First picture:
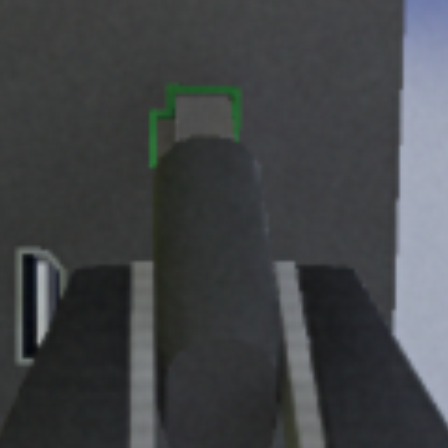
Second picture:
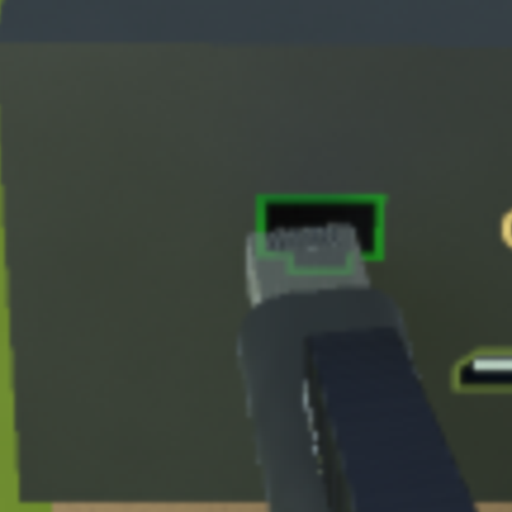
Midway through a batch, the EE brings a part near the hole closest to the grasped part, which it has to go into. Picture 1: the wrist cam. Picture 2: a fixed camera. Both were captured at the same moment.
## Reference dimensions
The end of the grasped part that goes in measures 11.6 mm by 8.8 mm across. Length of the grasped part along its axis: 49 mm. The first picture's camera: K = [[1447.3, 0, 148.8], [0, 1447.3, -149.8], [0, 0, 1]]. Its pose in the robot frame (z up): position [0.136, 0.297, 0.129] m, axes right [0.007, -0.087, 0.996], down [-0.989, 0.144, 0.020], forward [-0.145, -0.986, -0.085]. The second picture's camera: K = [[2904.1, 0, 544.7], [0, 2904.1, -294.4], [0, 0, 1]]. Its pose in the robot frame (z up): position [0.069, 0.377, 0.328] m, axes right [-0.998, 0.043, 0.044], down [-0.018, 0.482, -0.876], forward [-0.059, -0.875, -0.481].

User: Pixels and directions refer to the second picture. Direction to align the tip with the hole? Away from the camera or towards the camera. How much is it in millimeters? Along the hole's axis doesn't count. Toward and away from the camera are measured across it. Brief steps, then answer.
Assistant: The second picture: tip at (299, 252), hole at (320, 226)
The first picture: tip at (201, 136), hole at (202, 140)
Let g be the gap along the axis, d the offset away from the second picture's camera, and s the offset to the right in the second picture
s ≈ -2.1 mm
In the second picture it looks 2.9 mm out along the axis: 0.63 g + 0.78 d = 2.9
In the first picture it looks -0.2 mm across the axis (right is positive): -1.0 d + 0.1 s = -0.2
Solving: g = 4.6 mm, d = 0.0 mm
So: 0.0 mm

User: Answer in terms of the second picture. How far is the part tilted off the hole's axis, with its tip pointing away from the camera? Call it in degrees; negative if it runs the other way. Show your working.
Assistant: If it were straight, the part would be seen about 40° from end-on
It's seen about 35° from end-on
Its back end leans 40 - 35 = 5° towards the camera, so its tip points away from the camera
So: 5

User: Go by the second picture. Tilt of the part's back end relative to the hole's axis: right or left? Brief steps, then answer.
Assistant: Tip at (299, 252)
10 mm back along its center line: (312, 306)
If it were straight, that would be at (297, 313)
The difference has a component of 15.3 px right
At about 9.39 px/mm, that's 15.3 / 9.39 = 1.6 mm
Its back end leans asin(1.6 / 10) = 9° that way, so its tip points left
So: right

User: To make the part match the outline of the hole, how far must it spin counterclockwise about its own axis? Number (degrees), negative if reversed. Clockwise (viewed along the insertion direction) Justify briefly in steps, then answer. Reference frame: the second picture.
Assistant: Across its tip, its midline runs from (247, 258) to (352, 247)
Matched to the hole, that would run from (247, 258) to (352, 247)
So it's rolled about 0°
So: 0

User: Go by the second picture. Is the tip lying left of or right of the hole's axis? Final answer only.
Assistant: left
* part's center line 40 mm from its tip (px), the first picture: (216, 341)
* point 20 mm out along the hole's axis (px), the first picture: (194, 200)
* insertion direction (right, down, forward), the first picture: [0.09, -0.14, 0.99]
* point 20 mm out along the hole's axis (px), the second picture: (315, 348)
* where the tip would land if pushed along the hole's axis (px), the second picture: (301, 225)
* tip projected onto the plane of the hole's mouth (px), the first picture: (203, 123)
